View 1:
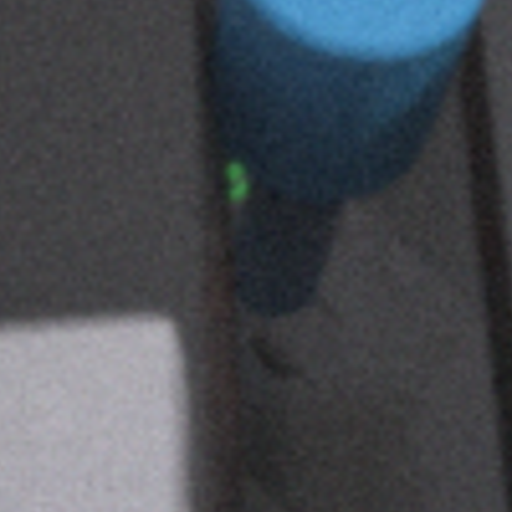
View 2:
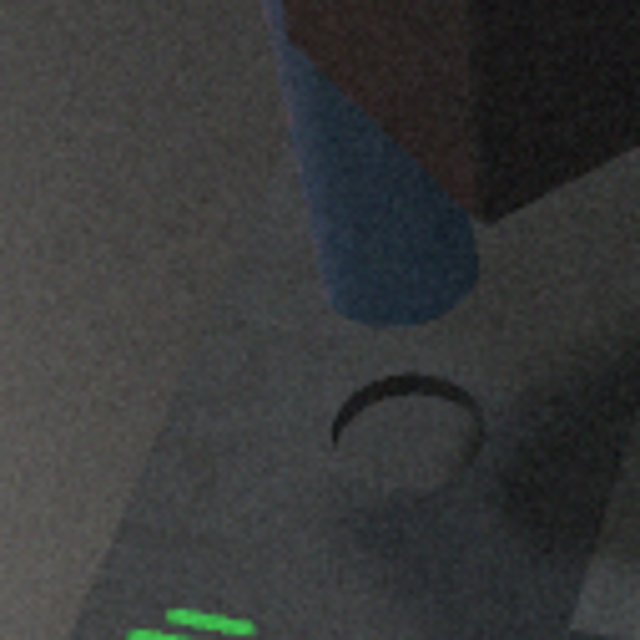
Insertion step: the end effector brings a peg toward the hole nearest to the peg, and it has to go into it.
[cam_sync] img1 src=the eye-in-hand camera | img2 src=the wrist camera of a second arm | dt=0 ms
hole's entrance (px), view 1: [295, 336]
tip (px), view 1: [273, 277]
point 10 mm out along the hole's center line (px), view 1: [288, 286]
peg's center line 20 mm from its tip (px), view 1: [305, 157]
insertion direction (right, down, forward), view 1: [0.01, 0.53, 0.85]
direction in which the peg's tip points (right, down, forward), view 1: [-0.17, 0.53, 0.83]
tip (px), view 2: [402, 284]
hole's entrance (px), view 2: [409, 431]
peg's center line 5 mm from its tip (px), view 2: [385, 196]
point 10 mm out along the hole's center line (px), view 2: [397, 289]
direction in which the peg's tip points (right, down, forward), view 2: [0.12, 0.73, 0.67]
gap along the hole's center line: 11.4 mm
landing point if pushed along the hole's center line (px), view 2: [416, 446]
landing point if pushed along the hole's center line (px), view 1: [283, 333]
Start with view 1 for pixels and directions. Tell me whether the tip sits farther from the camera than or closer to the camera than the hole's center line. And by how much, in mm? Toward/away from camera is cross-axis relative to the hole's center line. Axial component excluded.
0.4 mm farther
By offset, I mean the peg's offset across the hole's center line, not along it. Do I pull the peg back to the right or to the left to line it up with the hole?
right
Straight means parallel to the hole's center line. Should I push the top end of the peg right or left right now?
Left
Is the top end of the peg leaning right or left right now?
Right
